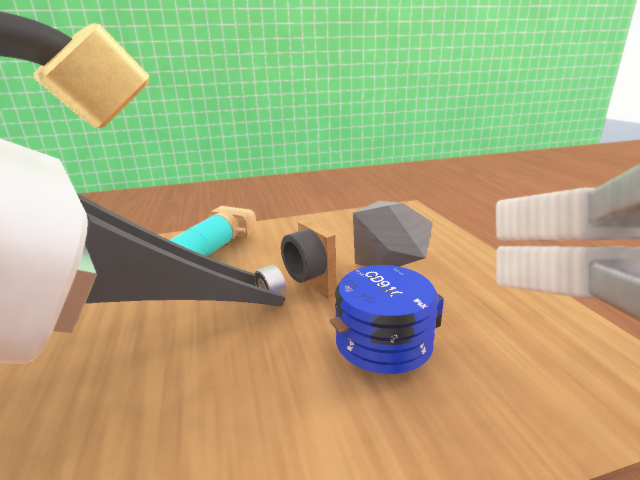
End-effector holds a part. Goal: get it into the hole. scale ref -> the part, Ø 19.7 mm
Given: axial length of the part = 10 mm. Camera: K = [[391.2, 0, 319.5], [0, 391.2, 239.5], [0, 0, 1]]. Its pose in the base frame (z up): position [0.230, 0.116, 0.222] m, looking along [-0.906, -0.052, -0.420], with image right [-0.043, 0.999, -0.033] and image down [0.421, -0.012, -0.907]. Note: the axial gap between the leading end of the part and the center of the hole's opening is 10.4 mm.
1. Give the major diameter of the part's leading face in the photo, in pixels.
35 px
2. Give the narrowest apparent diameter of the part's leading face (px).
13 px
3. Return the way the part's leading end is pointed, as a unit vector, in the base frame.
[-0.61, 0.79, 0.04]
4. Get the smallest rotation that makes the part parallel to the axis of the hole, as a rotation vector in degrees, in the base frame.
[-2, -1, 1]
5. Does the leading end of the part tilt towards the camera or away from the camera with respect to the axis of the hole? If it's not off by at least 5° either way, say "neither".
neither
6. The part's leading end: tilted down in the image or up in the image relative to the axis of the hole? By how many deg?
up, 1.4°
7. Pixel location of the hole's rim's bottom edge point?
(299, 276)
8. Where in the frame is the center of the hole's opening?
(293, 259)
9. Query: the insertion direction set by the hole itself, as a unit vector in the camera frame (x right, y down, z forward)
[0.81, -0.27, 0.52]
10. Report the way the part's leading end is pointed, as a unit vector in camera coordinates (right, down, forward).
[0.82, -0.30, 0.49]
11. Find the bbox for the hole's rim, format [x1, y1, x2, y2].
[283, 241, 303, 276]
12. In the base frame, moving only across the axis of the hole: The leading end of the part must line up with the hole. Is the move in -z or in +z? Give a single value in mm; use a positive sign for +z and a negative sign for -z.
+10.7
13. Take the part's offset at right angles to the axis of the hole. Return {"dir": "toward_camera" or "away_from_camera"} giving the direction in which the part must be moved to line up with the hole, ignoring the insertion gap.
{"dir": "toward_camera"}
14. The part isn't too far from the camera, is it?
Yes, it is.
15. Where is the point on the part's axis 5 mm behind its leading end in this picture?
(269, 284)
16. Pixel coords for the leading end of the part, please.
(277, 281)
